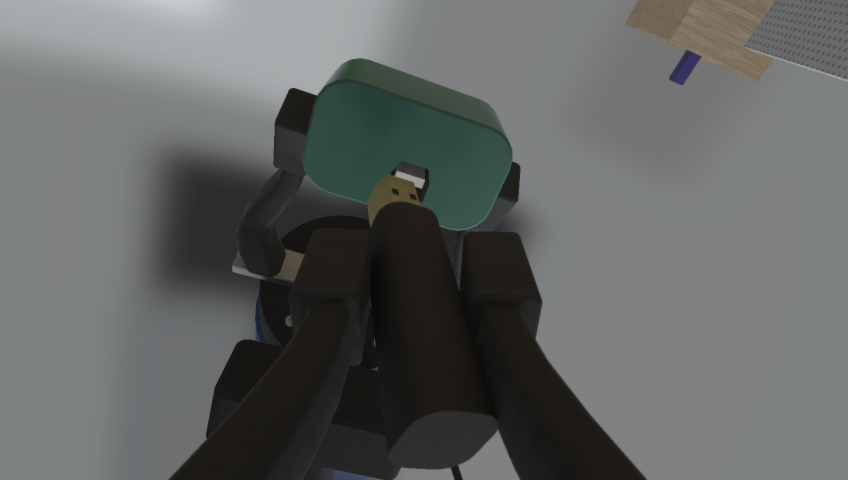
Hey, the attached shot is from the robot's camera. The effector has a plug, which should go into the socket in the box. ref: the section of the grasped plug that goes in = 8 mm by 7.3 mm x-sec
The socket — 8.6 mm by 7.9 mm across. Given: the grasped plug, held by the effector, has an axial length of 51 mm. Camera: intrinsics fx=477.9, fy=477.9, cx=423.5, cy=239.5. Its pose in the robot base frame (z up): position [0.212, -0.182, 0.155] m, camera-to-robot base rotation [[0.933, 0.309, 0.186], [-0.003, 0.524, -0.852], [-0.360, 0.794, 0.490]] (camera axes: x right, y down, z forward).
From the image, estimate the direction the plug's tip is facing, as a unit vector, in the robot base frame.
[-0.21, -0.97, -0.08]

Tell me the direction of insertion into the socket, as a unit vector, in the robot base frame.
[0.00, -1.00, 0.02]

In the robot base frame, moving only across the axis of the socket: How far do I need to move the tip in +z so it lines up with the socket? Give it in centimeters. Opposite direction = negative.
0.10

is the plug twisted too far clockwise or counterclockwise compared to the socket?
clockwise

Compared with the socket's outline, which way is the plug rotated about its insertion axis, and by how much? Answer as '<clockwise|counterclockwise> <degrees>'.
clockwise 5

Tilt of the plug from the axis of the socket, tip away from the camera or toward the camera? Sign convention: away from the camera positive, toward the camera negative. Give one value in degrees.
-9

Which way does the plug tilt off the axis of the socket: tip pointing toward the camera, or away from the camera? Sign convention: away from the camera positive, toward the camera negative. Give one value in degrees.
-9

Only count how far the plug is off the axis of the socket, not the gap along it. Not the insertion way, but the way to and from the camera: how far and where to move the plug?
1.9 mm farther from the camera

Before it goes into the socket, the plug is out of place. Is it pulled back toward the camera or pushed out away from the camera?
Pulled back
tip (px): (392, 192)
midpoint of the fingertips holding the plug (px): (416, 263)
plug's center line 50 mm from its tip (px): (442, 437)
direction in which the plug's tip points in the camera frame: [-0.16, -0.64, 0.75]
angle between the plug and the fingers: 13°
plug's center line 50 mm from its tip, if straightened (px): (367, 396)
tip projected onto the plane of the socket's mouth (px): (395, 171)
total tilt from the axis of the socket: 13°
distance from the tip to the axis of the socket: 0.37 cm
